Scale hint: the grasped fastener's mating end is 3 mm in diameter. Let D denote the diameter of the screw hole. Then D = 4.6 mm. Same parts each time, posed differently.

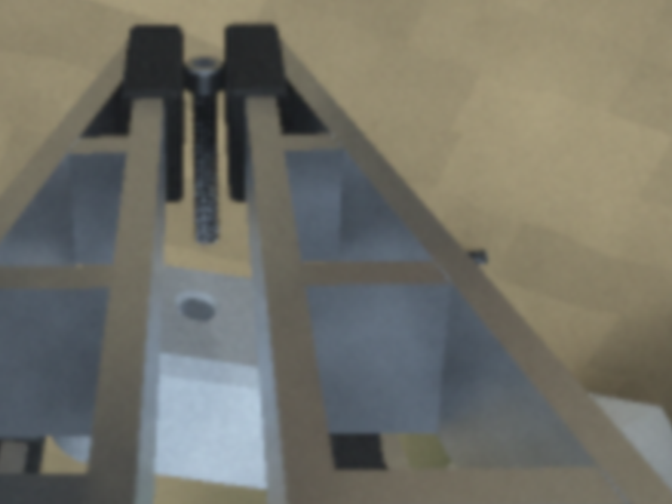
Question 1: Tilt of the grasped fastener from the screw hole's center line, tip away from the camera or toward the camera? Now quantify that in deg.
away, 2°
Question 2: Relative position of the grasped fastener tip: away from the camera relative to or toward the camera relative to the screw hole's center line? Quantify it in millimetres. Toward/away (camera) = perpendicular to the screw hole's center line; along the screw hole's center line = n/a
toward, 0.9 mm

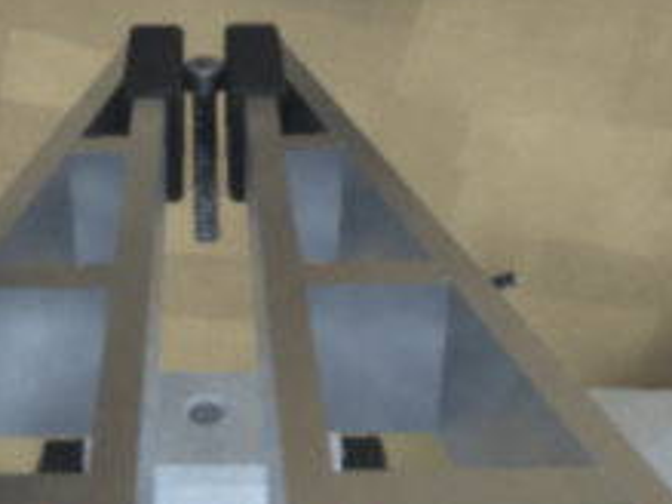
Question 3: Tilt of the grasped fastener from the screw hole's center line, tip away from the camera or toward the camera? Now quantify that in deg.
0°
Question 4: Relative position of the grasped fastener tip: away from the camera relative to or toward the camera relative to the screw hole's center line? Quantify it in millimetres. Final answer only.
toward, 3.8 mm

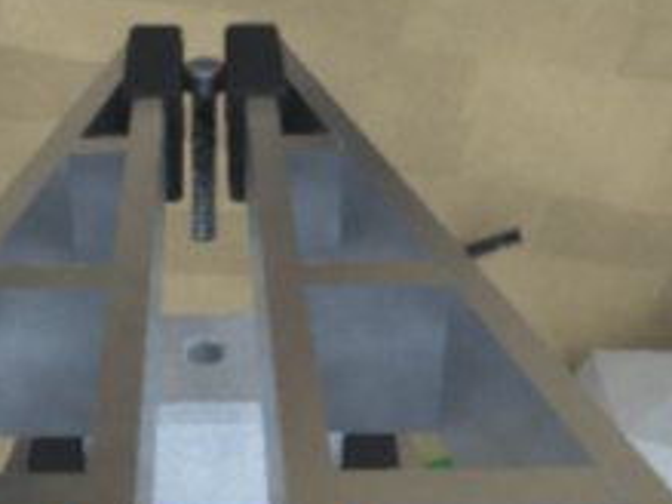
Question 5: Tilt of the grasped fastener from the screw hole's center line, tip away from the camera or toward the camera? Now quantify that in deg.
away, 1°
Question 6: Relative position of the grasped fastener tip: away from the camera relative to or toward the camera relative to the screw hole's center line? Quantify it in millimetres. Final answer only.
toward, 3.1 mm

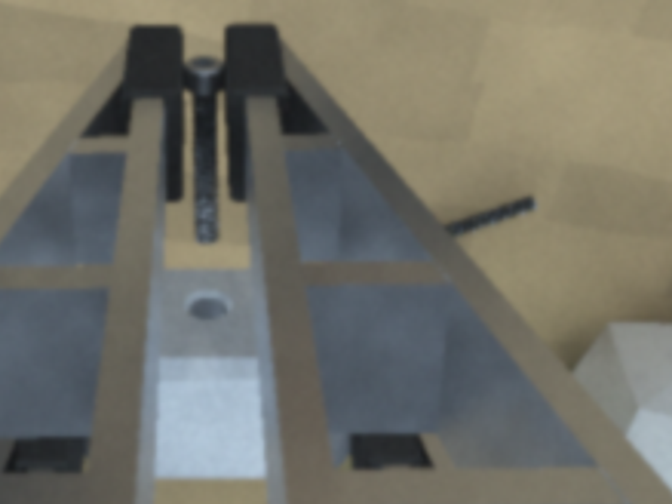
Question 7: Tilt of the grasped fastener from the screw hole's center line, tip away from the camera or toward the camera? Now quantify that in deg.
0°
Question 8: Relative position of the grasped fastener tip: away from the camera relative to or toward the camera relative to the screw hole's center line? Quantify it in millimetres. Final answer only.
0.0 mm

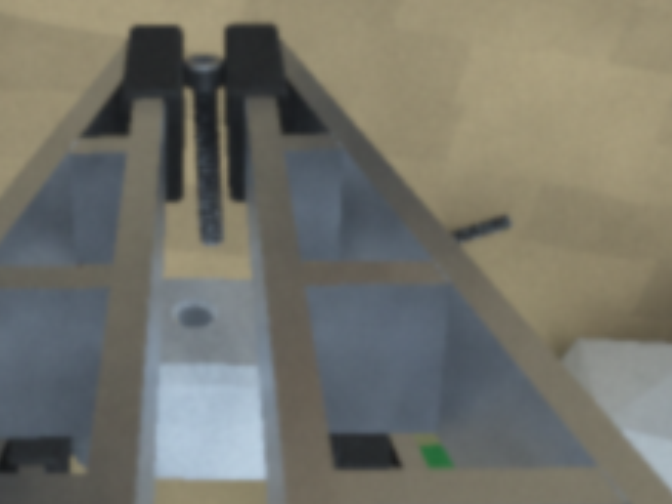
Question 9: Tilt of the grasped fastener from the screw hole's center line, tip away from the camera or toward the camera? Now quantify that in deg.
toward, 3°
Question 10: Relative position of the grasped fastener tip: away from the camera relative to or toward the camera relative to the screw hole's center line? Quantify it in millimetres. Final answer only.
toward, 5.6 mm

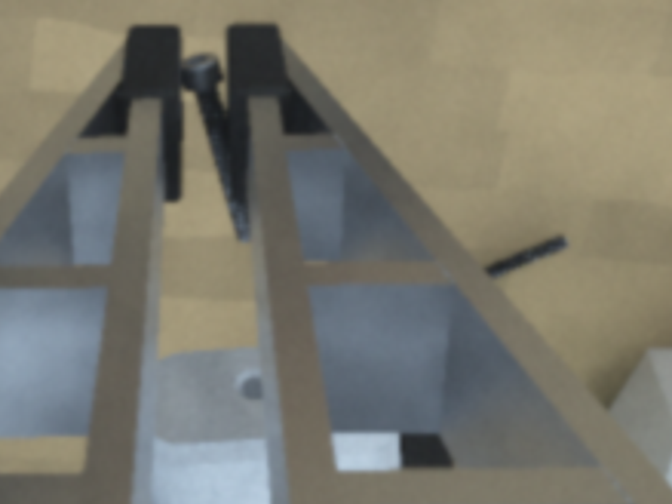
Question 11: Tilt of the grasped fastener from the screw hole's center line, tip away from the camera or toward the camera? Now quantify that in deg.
toward, 4°
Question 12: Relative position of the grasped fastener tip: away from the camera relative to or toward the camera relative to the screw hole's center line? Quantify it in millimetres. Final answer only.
toward, 4.4 mm
